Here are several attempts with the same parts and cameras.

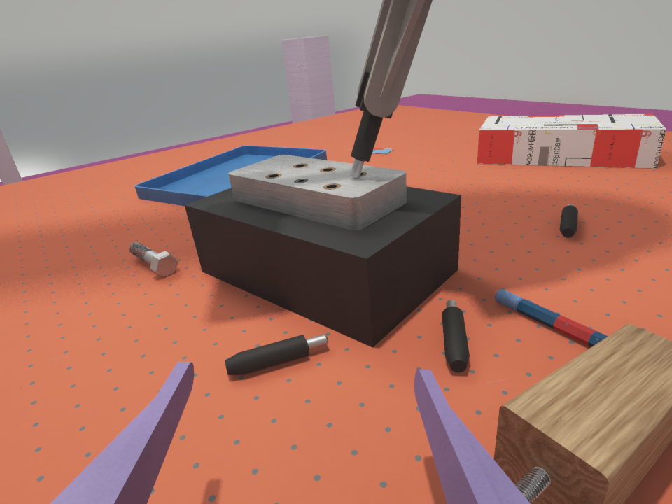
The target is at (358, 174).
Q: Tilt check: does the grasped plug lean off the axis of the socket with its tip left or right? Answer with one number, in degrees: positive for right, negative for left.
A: -21
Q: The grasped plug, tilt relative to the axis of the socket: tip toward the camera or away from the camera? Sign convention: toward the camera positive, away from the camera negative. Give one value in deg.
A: +2
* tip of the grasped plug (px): (354, 177)

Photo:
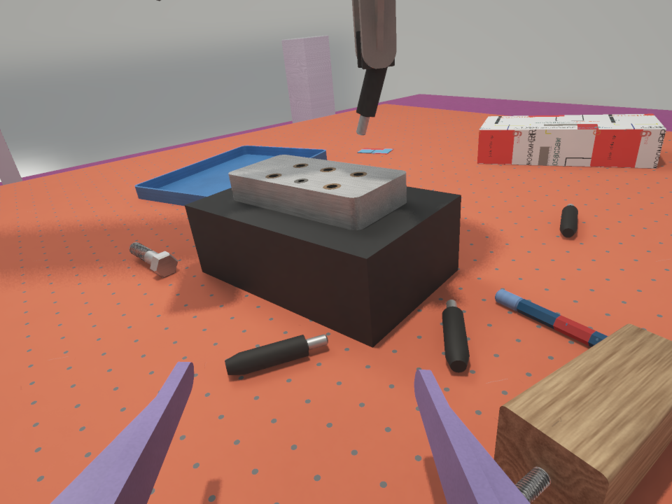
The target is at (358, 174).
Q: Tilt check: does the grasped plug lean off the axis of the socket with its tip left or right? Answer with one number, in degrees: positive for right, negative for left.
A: -18
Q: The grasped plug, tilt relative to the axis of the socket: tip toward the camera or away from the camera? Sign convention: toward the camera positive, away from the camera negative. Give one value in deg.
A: +1
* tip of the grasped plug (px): (360, 134)

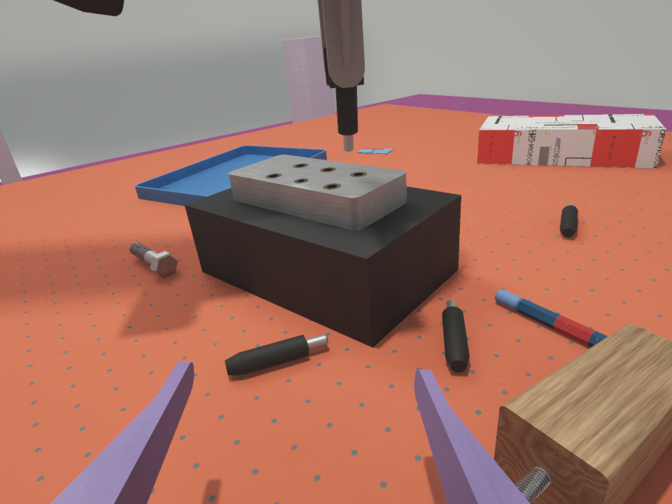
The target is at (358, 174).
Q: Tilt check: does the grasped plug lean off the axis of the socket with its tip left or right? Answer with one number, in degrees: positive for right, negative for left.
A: -2
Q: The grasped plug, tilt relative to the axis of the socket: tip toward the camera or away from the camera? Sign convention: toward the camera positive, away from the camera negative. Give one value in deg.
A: -12
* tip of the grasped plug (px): (348, 150)

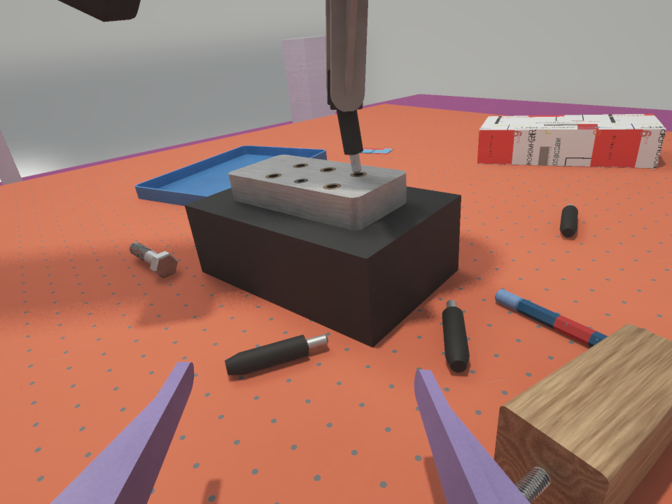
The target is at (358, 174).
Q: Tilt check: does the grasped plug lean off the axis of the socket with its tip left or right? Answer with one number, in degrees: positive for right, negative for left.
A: +6
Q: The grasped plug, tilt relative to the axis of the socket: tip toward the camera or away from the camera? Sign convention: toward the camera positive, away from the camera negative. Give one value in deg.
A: +2
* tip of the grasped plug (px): (357, 171)
